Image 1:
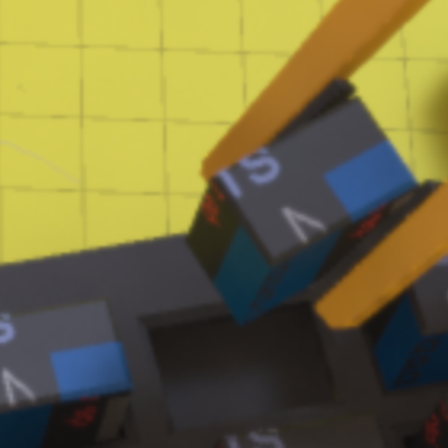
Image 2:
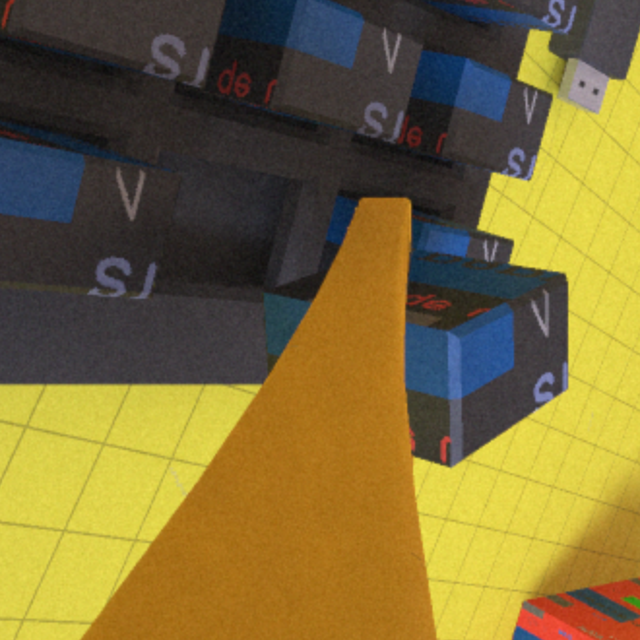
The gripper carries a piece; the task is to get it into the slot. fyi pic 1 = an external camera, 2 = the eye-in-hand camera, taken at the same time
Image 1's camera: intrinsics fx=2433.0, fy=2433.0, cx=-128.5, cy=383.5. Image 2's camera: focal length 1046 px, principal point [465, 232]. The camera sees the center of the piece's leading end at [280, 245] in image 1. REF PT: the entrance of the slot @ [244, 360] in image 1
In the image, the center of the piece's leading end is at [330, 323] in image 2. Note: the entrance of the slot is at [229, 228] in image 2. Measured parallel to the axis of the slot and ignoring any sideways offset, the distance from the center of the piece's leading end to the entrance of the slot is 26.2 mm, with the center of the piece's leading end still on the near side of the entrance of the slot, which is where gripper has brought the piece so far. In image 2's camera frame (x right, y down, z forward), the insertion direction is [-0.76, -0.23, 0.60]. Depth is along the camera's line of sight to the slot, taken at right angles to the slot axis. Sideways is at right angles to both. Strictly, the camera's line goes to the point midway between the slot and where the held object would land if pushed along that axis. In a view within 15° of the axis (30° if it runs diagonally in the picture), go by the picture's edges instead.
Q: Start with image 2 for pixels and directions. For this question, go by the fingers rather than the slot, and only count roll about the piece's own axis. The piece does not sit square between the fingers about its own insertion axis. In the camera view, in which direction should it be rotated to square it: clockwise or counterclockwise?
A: Counterclockwise
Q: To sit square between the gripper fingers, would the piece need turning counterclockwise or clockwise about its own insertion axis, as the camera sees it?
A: Counterclockwise
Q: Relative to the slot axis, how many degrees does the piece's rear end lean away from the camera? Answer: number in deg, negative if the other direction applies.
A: 2
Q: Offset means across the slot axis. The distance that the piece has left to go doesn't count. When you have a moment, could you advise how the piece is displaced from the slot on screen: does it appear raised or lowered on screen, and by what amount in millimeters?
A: Lowered, 7 mm
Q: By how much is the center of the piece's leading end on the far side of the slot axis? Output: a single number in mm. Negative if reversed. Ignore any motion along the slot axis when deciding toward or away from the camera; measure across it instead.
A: -1
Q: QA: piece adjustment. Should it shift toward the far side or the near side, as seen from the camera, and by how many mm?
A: Far side, 1 mm
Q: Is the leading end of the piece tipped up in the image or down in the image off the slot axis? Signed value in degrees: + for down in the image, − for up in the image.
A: 8
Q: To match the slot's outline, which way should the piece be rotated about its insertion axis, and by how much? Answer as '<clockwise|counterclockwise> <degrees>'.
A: clockwise 18
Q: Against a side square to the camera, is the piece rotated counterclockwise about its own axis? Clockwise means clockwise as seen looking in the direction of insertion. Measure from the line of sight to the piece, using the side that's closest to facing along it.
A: Yes
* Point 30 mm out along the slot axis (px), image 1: [282, 276]
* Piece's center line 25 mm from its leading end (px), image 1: [311, 186]
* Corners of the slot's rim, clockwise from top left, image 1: [147, 324], [311, 295], [342, 395], [176, 426]
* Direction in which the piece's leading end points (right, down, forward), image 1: [-0.01, 0.27, 0.96]
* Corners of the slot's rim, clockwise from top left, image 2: [167, 151], [311, 183], [282, 294], [135, 279]
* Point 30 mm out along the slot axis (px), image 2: [376, 282]
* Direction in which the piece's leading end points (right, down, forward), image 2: [-0.82, -0.12, 0.56]
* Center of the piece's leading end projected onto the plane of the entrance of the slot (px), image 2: [205, 271]
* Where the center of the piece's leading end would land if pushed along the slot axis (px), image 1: [247, 319]
